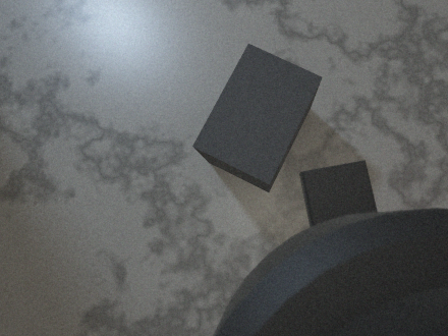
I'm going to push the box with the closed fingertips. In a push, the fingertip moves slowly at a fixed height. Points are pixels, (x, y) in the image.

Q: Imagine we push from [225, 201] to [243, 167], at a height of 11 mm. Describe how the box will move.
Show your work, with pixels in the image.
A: In the image, it goes mostly up.
The center of mass is at [259, 124]. Projected to the push's height, it's at [260, 132].
The push's line passes through the center of mass.
Pushing up, through the center of mass, slides it with almost no turn.
Answer: It slides along with almost no turn.
